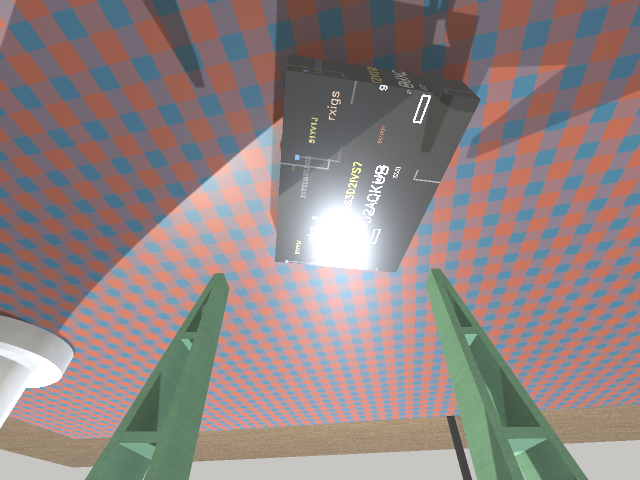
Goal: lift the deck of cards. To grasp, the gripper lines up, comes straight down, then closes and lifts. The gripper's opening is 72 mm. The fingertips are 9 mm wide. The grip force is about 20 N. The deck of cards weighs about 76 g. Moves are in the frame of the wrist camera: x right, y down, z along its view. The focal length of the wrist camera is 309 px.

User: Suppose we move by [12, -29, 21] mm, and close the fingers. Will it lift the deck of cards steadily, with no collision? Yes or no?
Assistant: Yes
